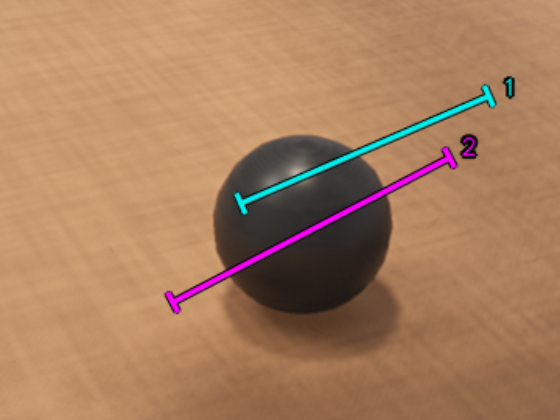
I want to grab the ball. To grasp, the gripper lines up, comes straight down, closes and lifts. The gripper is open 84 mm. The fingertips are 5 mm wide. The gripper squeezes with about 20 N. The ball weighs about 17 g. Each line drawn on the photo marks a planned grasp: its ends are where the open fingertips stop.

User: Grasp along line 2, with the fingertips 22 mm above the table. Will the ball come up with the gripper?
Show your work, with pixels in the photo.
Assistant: Open fingertips: (172, 302) and (449, 157)
Way in: clear.
The fingers overlap it by 15 mm from their tips.
Width at the pads: 35 mm
Once gripped, the pads press on it about 15° from head-on.
Weight: about 17 g
Center of mass: (302, 224), 7 mm horizontally from the middle of where it's gripped
The pads can hold that.
Answer: Yes.
